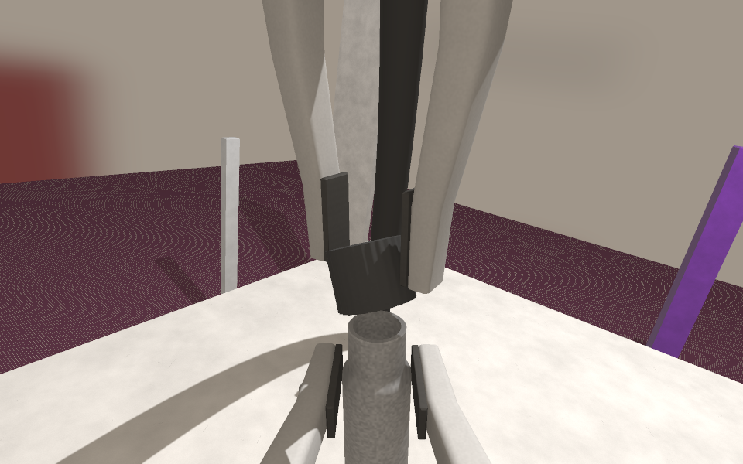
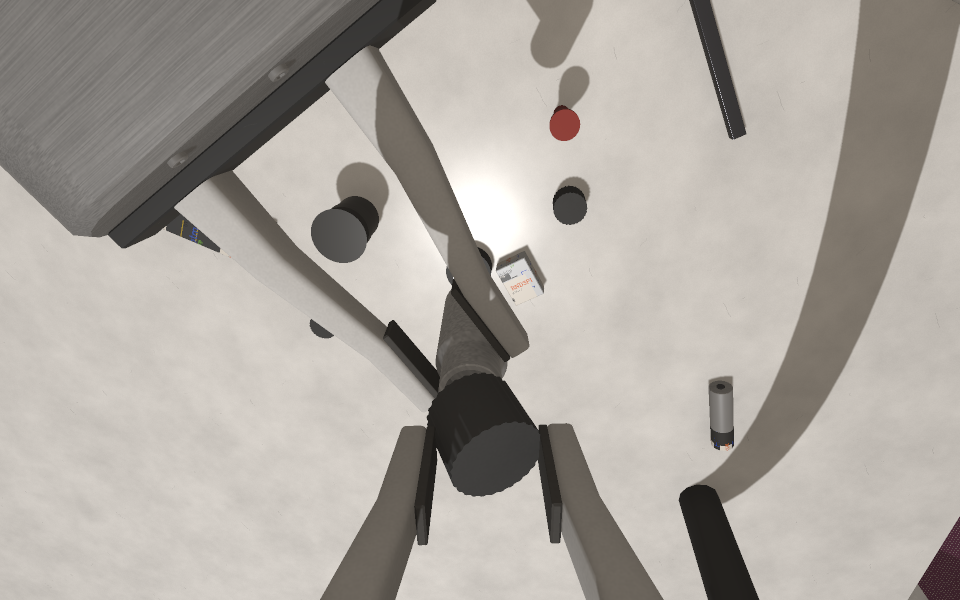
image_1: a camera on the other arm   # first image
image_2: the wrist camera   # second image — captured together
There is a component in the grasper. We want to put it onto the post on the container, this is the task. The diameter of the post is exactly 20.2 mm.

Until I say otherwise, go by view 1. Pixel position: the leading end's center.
(377, 303)
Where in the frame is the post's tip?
(377, 325)
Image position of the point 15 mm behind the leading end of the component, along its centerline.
(367, 259)
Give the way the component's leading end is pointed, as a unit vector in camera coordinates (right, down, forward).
[0.21, 0.98, 0.00]
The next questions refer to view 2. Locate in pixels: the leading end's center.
(469, 409)
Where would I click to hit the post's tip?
(470, 392)
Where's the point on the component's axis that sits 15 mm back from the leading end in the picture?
(489, 445)
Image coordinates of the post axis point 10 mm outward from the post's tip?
(470, 411)
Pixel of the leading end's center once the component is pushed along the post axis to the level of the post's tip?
(470, 393)
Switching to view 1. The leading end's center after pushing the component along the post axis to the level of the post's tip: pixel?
(377, 325)
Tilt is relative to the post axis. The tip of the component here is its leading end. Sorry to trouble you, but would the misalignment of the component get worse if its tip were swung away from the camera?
No
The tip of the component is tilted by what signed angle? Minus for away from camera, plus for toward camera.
+21°
